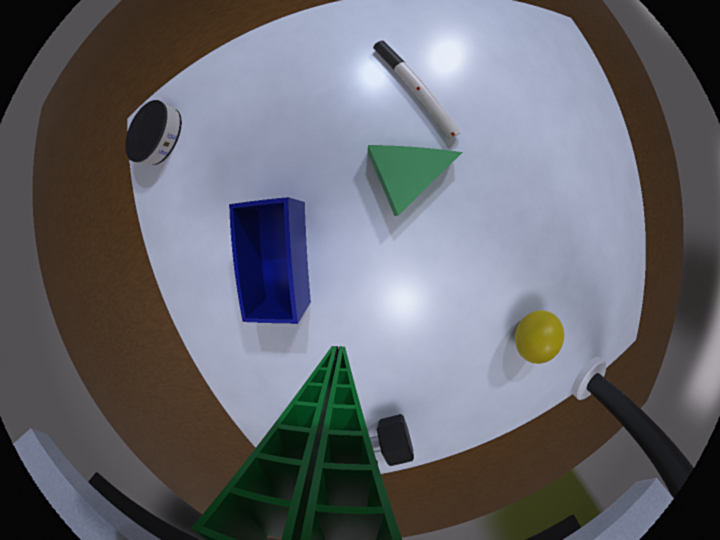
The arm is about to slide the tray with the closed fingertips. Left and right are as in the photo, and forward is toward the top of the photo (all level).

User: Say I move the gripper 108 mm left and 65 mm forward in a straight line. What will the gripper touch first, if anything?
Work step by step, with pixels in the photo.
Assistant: Path of the gripper's tip: (338, 358) to (155, 237)
Height above the table: 139 mm to 139 mm
Nothing is in the way.
Answer: Nothing
